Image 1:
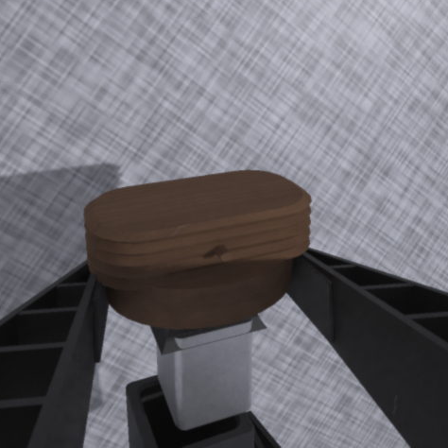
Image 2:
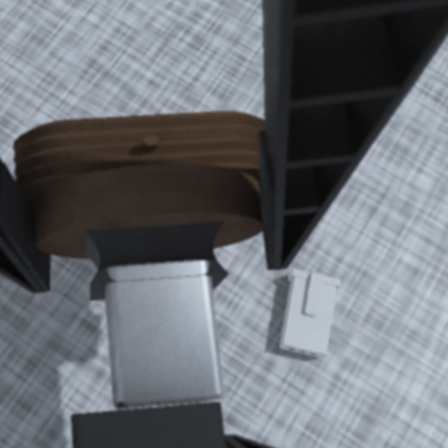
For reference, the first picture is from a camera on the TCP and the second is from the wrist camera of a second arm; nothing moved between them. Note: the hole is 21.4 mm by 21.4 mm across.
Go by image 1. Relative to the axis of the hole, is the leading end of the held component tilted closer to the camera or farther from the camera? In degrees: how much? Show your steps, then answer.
Leading end at [202, 392]
50 mm back along its center line: [199, 224]
If it were straight, that would be at [199, 224]
The difference has a component of 0.0 px farther from the camera
At about 1.83 px/mm, that's 0.0 / 1.83 = 0.0 mm
Its tail end leans asin(0.0 / 50) = 0° that way
Answer: 0°

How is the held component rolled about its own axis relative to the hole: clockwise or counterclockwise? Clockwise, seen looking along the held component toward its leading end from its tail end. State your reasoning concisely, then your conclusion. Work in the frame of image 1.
Across its leading end, its midline runs from [168, 402] to [236, 382]
Matched to the hole, that would run from [168, 402] to [236, 381]
So it's rolled about 2° clockwise
Answer: Clockwise

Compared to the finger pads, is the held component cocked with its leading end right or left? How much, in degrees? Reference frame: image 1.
Right, 1°

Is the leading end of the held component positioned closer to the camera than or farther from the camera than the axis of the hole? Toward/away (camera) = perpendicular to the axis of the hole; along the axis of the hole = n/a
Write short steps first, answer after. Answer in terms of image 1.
Image 1: leading end at [202, 392], hole at [186, 405]
Image 2: leading end at [166, 404], hole at [140, 408]
Let g be the gap along the axis, d the offset away from image 1's camera, and s the offset to the right in image 1
s ≈ 4.5 mm
In image 1 it looks 3.0 mm out along the axis: 0.72 g + 0.69 d - 0.01 s = 3.0
In image 2 it looks 0.4 mm out along the axis: 1.0 g - 0.01 d = 0.4
Solving: g = 0.4 mm, d = 4.0 mm
Answer: Farther

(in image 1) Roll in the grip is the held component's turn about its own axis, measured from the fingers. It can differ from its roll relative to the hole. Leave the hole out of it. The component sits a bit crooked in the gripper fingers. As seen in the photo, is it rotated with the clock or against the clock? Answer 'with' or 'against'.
against

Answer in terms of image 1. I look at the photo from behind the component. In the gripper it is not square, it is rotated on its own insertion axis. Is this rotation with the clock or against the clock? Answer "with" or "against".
against
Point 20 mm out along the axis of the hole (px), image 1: [184, 340]
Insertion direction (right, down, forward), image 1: [0.02, 0.97, 0.23]
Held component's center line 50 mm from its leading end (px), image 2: [144, 171]
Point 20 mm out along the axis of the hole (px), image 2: [131, 309]
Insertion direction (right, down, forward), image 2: [0.08, 0.97, -0.24]
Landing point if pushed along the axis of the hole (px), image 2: [166, 406]
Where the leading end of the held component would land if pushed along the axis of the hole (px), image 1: [203, 393]
